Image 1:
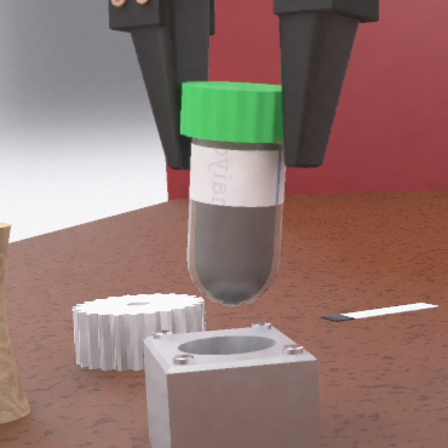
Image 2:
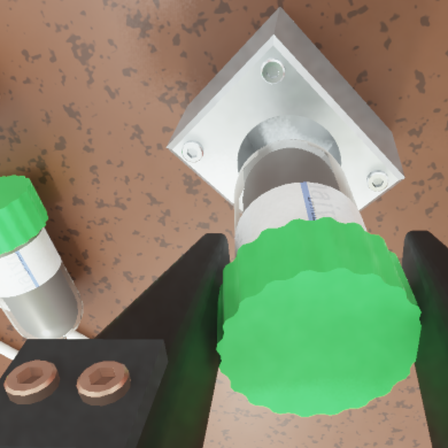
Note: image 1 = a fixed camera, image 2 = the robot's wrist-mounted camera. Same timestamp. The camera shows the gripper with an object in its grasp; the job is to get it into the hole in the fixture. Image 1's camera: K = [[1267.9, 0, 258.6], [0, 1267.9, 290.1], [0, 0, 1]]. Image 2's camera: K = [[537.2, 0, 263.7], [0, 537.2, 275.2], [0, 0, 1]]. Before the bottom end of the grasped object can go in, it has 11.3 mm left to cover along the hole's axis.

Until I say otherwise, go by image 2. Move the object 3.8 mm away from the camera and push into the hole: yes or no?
No. Tilt the object's tail end 7.4° left, pivoting on its tip. Then make that move, and slide it straight in.
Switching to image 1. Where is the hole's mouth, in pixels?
(227, 345)
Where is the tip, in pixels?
(231, 303)
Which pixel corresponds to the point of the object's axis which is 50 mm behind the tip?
(240, 130)
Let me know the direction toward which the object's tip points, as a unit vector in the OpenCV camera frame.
[-0.05, 0.97, 0.22]
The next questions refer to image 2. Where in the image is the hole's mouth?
(288, 165)
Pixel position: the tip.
(286, 171)
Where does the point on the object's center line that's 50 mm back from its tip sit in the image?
(311, 301)
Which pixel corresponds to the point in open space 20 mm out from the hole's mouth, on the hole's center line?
(285, 202)
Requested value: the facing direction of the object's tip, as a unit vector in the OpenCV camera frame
[-0.06, -0.61, 0.79]
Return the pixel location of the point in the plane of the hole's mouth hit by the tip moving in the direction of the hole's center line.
(287, 152)
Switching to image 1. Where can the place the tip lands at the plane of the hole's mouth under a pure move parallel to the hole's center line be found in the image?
(233, 342)
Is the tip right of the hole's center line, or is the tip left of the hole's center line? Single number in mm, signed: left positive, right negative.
-1.9
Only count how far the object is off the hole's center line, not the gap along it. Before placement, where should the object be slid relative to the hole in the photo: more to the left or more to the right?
It should be slid more to the left.
